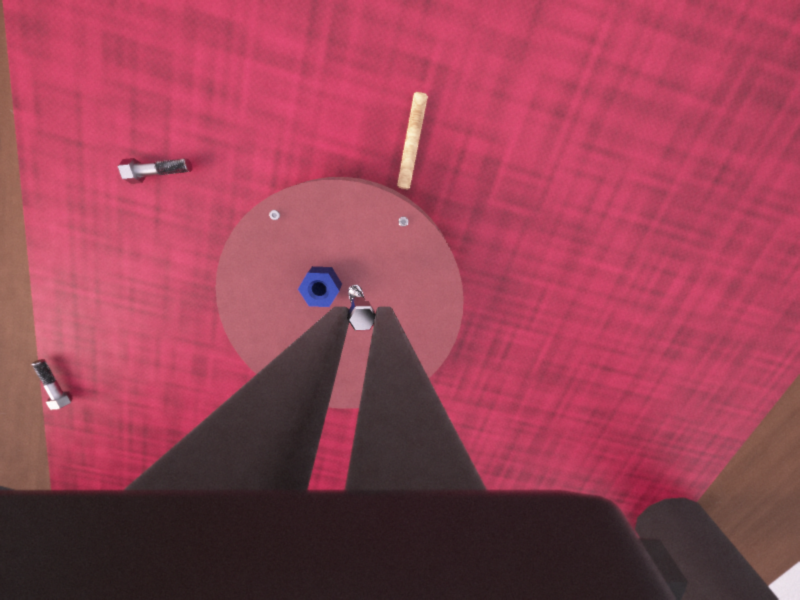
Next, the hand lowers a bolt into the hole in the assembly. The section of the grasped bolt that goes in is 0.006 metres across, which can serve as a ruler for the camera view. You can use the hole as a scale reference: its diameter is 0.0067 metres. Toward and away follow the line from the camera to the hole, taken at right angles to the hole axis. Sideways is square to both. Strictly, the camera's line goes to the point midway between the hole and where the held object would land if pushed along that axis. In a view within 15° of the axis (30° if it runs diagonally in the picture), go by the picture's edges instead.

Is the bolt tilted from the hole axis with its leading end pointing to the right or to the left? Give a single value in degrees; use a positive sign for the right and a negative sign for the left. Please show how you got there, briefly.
Leading end at (355, 291)
20 mm back along its center line: (360, 309)
If it were straight, that would be at (349, 310)
The difference has a component of 9.7 px to the right
At about 2.68 px/mm, that's 9.7 / 2.68 = 3.6 mm
Its tail end leans asin(3.6 / 20) = 10° that way, so its leading end points to the left
Answer: -10

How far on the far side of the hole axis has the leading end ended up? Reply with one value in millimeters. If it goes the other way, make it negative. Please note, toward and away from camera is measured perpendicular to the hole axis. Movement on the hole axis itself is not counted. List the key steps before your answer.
Leading end at (355, 291), hole at (318, 290)
Gap along the axis ≈ 7.0 mm
Pushed straight in, it lands at (356, 285)
Its miss has a component of 19.8 px nearer to the camera
Scale that way ≈ 2.09 px/mm
Offset = 19.8 / 2.09 = 9.5 mm
Answer: -9.5

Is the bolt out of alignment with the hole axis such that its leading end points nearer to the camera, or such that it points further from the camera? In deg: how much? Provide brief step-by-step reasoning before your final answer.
Leading end at (355, 291)
20 mm back along its center line: (360, 309)
If it were straight, that would be at (349, 310)
The difference has a component of 4.5 px nearer to the camera
At about 2.44 px/mm, that's 4.5 / 2.44 = 1.8 mm
Its tail end leans asin(1.8 / 20) = 5° that way, so its leading end points further from the camera
Answer: further, 5°
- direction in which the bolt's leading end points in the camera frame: [-0.20, -0.36, 0.91]
